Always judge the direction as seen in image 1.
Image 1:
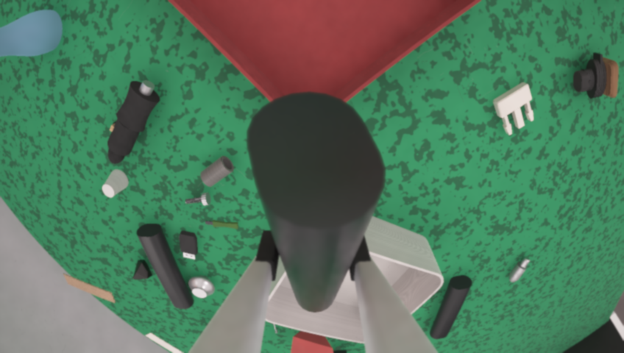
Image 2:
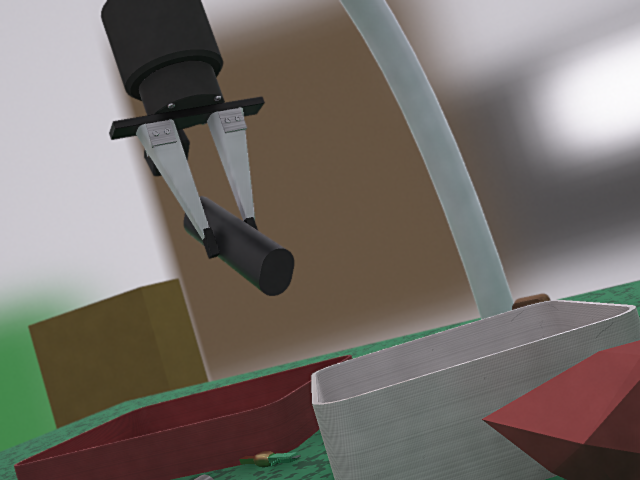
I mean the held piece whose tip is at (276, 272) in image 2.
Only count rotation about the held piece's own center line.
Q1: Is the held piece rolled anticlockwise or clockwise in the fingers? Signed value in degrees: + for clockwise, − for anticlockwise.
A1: -17
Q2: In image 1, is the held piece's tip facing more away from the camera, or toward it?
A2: Away
